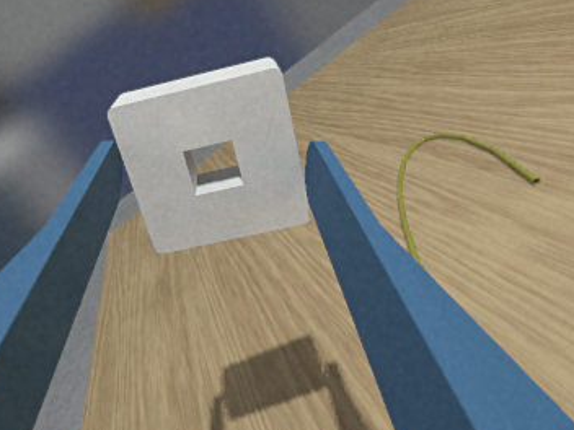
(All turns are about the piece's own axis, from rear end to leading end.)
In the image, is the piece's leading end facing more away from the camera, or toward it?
Away
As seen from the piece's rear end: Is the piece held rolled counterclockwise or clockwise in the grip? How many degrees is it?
14 degrees counterclockwise
